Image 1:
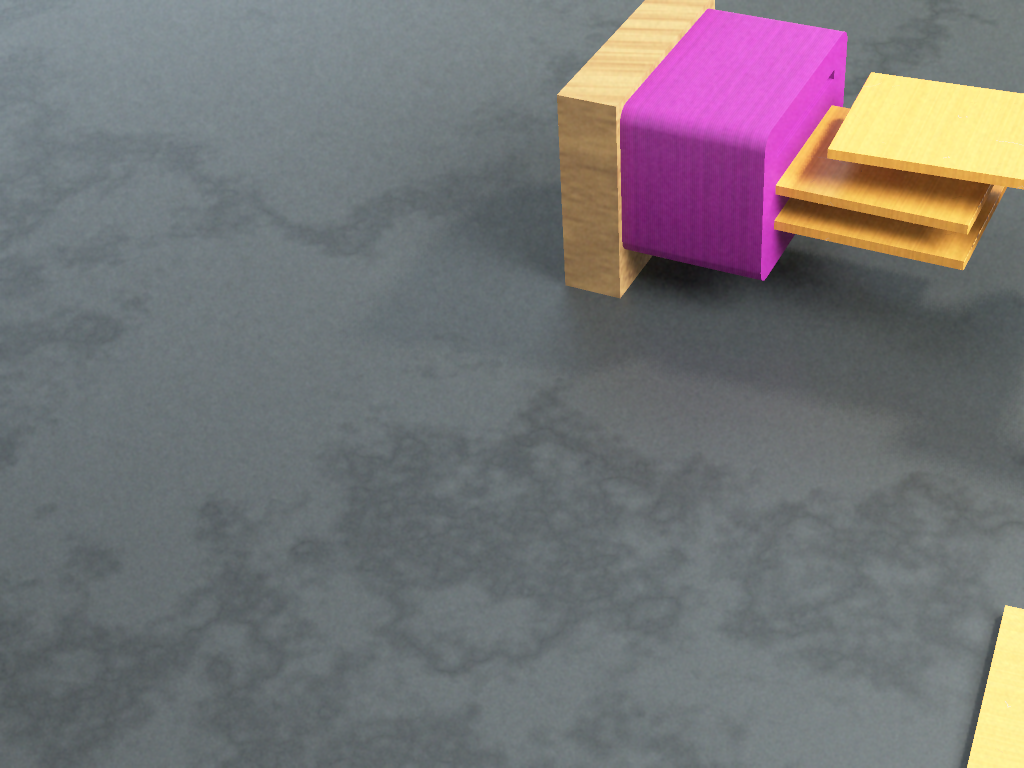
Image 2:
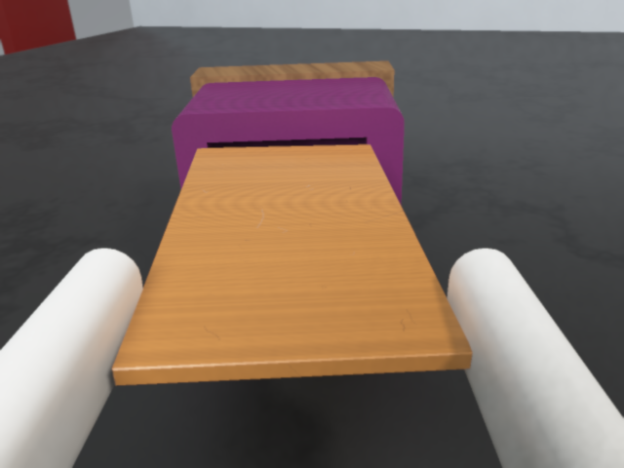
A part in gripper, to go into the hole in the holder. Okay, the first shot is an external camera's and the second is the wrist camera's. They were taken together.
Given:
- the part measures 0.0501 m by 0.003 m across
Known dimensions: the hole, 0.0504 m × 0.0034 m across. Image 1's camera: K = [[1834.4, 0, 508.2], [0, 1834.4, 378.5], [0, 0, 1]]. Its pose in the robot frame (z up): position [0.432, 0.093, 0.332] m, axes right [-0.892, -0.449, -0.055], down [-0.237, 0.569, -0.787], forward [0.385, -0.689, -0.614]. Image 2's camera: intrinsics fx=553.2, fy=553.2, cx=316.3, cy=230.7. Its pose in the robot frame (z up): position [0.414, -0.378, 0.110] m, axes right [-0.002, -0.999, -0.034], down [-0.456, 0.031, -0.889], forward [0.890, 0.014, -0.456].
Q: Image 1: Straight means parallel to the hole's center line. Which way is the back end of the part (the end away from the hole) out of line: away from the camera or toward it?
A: Away from the camera

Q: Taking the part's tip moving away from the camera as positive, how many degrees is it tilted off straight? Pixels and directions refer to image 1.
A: -3.2°

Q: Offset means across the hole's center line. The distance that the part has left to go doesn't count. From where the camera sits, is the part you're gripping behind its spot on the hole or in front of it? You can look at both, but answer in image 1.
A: In front

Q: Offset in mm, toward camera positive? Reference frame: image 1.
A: 1.1 mm

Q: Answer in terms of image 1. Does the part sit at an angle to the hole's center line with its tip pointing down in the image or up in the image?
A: Down

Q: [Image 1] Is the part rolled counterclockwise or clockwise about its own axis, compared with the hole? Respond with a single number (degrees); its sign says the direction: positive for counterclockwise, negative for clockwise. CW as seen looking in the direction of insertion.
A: -2.0

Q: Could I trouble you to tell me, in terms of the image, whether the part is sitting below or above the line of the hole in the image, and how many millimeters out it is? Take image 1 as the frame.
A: Above, 2.1 mm

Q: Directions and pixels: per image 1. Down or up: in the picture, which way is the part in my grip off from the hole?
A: up
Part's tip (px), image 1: [849, 113]
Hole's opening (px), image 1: [806, 112]
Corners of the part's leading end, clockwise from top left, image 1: [870, 72], [870, 81], [826, 158], [827, 148]
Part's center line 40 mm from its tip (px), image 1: [986, 134]
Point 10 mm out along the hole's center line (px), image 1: [838, 119]
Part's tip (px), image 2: [284, 151]
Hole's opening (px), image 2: [287, 144]
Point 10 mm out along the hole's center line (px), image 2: [285, 155]
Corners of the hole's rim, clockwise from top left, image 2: [206, 142], [367, 137], [367, 147], [207, 152]
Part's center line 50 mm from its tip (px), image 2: [288, 227]
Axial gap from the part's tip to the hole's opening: 13.1 mm
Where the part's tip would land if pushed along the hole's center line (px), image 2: [286, 137]
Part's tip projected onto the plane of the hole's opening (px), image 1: [806, 105]
